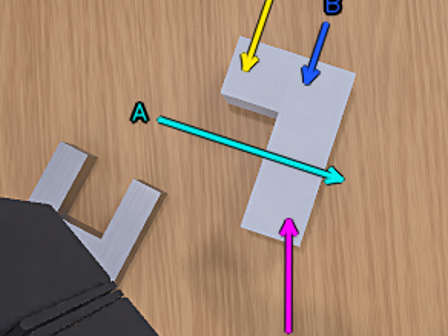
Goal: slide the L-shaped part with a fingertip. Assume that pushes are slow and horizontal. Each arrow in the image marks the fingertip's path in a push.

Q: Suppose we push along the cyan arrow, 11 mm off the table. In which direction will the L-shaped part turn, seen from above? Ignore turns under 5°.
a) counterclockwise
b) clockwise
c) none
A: a
